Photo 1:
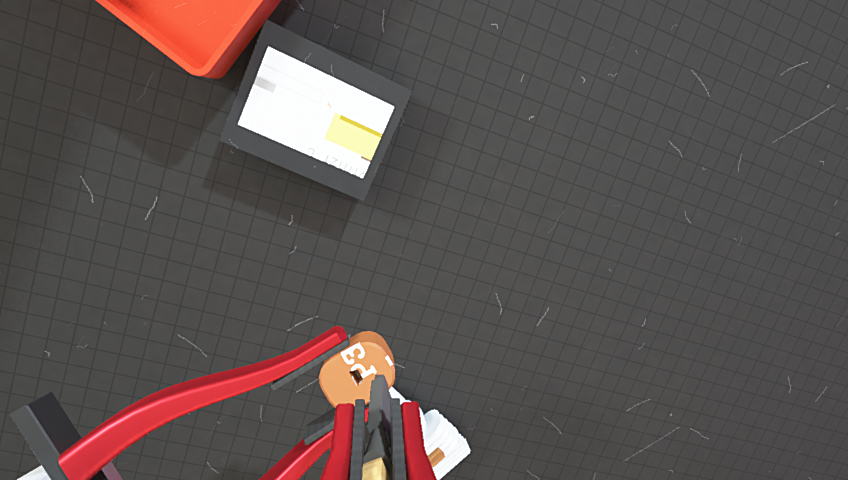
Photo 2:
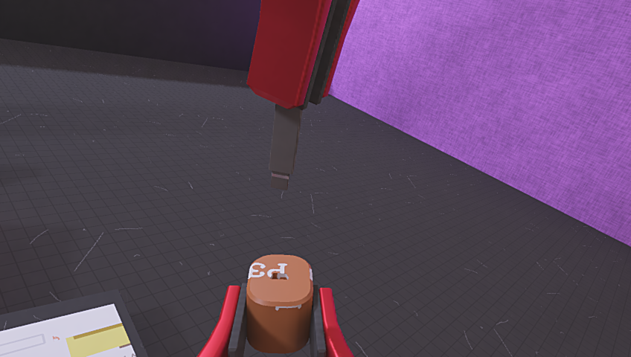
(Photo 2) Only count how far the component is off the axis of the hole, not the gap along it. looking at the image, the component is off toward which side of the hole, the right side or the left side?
the left side
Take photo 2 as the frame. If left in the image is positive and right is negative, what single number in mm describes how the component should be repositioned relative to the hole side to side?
-1.1 mm
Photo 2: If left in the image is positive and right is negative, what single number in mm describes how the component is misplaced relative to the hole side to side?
+1.1 mm
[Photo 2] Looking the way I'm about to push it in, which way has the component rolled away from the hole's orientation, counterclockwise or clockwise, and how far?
Clockwise, 9°.
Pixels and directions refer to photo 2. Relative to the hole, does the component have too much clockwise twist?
Yes.
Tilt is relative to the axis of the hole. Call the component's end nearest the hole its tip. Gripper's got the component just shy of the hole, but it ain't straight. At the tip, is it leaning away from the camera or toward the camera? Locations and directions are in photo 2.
Away
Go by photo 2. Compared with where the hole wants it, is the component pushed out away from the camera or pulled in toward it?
Pushed out
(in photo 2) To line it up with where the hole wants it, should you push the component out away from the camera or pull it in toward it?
Pull in
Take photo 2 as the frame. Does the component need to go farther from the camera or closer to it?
Closer to the camera, by 10.2 mm.
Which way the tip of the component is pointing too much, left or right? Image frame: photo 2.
It points too much to the left.
